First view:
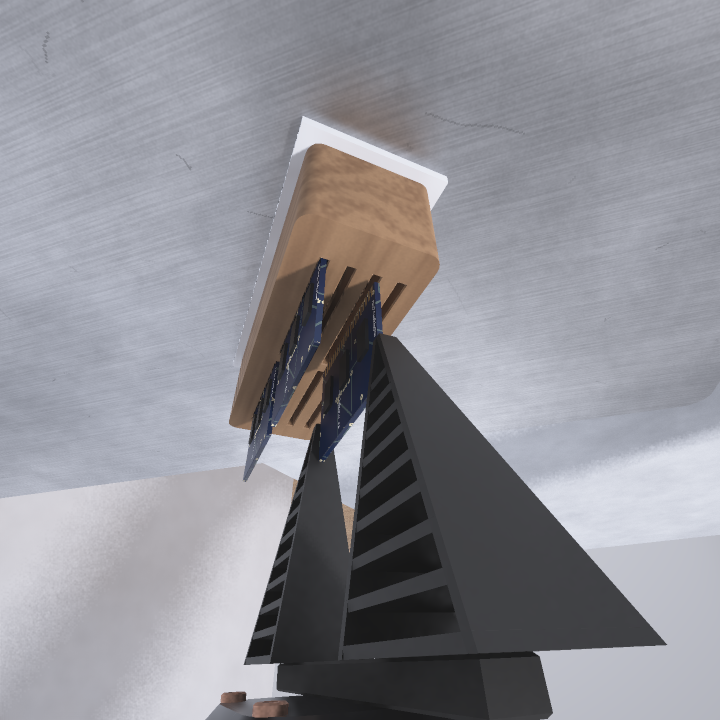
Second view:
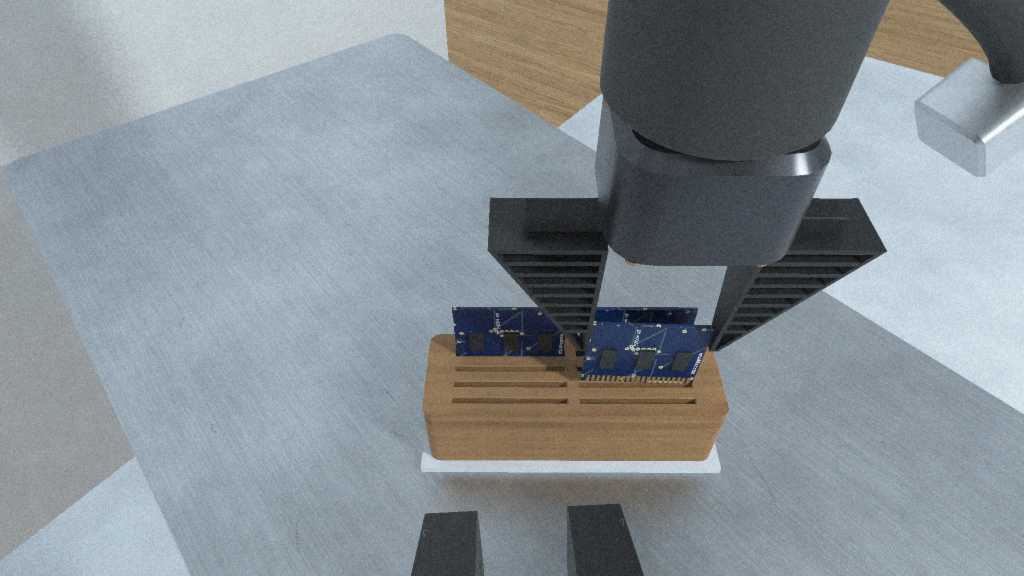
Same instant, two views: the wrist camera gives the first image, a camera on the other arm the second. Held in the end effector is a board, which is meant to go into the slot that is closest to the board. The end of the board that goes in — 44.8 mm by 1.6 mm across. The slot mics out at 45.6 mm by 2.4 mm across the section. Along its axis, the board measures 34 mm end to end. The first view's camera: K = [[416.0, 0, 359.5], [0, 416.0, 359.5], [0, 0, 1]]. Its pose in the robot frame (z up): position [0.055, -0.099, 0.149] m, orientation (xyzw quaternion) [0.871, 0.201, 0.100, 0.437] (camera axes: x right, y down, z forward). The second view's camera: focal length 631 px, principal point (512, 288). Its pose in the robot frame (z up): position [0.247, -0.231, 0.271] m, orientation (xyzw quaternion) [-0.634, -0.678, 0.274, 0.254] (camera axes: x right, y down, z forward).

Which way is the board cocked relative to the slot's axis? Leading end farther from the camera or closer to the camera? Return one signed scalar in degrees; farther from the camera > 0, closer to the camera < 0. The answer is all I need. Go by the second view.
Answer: -1
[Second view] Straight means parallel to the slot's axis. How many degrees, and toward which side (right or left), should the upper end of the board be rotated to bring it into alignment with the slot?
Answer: 2° to the left
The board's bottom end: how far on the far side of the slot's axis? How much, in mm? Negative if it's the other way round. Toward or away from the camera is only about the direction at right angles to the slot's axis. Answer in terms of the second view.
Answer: -0.2
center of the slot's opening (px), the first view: (347, 326)
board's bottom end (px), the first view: (348, 332)
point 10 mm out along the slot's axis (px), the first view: (347, 350)
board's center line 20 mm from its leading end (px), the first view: (347, 383)
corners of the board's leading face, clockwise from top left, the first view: (373, 282), (379, 283), (327, 372), (323, 371)
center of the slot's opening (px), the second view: (635, 384)
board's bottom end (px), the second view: (636, 380)
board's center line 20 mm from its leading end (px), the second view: (645, 349)
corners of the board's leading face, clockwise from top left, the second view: (580, 377), (690, 380), (691, 383), (581, 380)
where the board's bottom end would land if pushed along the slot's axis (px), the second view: (635, 384)
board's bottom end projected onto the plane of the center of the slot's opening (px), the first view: (348, 326)
